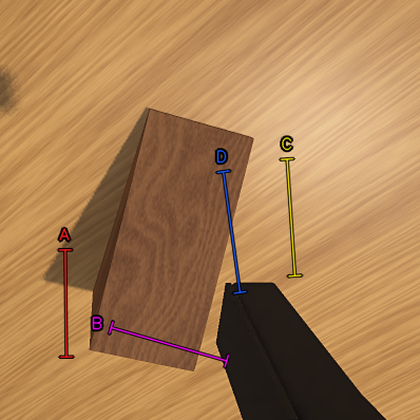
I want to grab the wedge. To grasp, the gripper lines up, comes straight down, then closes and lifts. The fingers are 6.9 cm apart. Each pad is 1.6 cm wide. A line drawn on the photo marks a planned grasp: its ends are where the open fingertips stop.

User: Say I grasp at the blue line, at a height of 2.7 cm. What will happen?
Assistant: A finger catches its edge, and pushes it aside.
